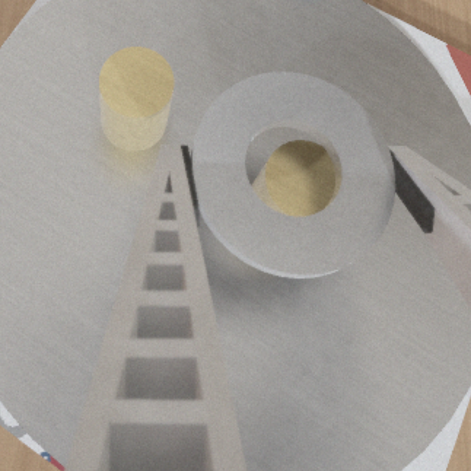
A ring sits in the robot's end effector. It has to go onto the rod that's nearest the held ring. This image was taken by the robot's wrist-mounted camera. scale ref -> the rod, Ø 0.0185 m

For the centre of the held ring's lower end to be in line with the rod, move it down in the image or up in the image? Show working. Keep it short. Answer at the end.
Bottom at (288, 172), rod at (305, 179)
Gap along the axis ≈ 10.1 mm
Pushed straight on, it lands at (279, 184)
Its miss has a component of 4.8 px down in the image
Scale that way ≈ 4.42 px/mm
Offset = 4.8 / 4.42 = 1.1 mm
Answer: up
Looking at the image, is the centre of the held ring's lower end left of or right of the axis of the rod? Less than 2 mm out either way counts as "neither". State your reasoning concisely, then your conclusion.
Bottom at (288, 172), rod at (305, 179)
Gap along the axis ≈ 10.1 mm
Pushed straight on, it lands at (279, 184)
Its miss has a component of 26.4 px left
Scale that way ≈ 4.34 px/mm
Offset = 26.4 / 4.34 = 6.1 mm
Answer: left
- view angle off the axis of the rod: 19 degrees
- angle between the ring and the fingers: 42 degrees
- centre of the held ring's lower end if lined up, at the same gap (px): (315, 167)
